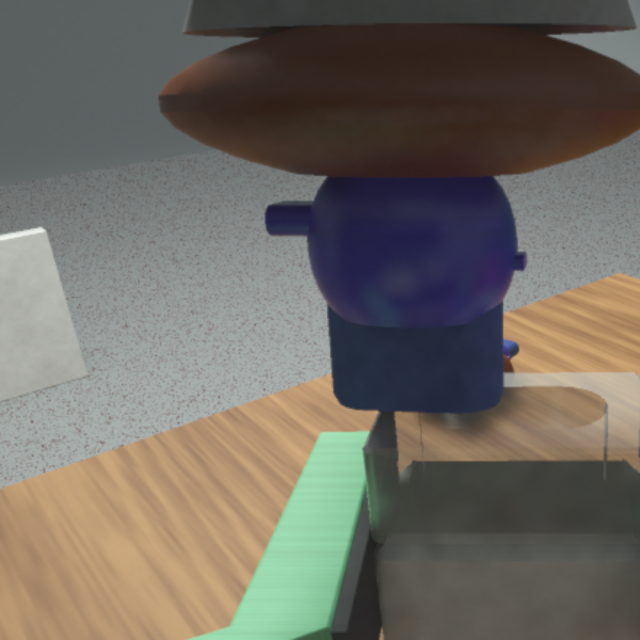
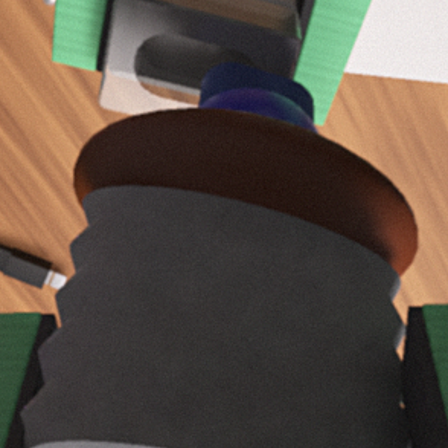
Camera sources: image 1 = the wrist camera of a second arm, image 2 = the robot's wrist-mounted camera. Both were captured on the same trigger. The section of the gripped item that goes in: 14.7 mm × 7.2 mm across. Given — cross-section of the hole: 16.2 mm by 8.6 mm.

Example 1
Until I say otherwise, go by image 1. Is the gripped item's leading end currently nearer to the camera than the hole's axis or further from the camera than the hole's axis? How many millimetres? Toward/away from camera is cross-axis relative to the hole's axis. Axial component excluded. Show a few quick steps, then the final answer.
Image 1: tip at [418, 399], hole at [513, 406]
Image 2: tip at [258, 94], hole at [197, 74]
Let g be the gap along the axis, d the offset away from image 1's camera, and s the offset to the right in image 1
s ≈ -8.0 mm
In image 1 it looks 0.9 mm out along the axis: 0.91 g + 0.42 d + 0.03 s = 0.9
In image 2 it looks 1.5 mm out along the axis: 0.42 g + 0.91 d = 1.5
Solving: g = 0.6 mm, d = 1.4 mm
Answer: 1.4 mm further

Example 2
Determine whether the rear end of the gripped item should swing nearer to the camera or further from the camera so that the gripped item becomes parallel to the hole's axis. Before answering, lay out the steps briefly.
Tip at [418, 399]
20 mm back along its center line: [409, 158]
If it were straight, that would be at [400, 161]
The difference has a component of 4.0 px further from the camera
At about 2.01 px/mm, that's 4.0 / 2.01 = 2.0 mm
Its rear end leans asin(2.0 / 20) = 6° that way, so its tip points nearer to the camera
Answer: Nearer

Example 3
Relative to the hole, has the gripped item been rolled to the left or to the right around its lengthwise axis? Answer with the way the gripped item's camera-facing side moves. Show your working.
Across its tip, its midline runs from [340, 396] to [498, 401]
Matched to the hole, that would run from [339, 398] to [498, 400]
So it's rolled about 3° to the left
Answer: Left

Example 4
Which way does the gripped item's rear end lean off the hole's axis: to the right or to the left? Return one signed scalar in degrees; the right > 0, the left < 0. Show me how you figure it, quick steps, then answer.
Tip at [418, 399]
20 mm back along its center line: [409, 158]
If it were straight, that would be at [400, 161]
The difference has a component of 8.5 px to the right
At about 12.93 px/mm, that's 8.5 / 12.93 = 0.7 mm
Its rear end leans asin(0.7 / 20) = 2° that way, so its tip points to the left
Answer: 2

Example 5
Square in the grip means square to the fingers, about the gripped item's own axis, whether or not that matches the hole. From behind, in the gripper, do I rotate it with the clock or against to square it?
against
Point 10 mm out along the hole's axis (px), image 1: [509, 294]
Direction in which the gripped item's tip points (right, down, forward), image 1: [0.00, 0.95, 0.31]
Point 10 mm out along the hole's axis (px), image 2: [192, 111]
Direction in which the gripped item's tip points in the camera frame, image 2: [0.07, -0.71, 0.70]
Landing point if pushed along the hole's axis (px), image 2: [258, 92]
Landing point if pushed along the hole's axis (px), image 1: [419, 405]
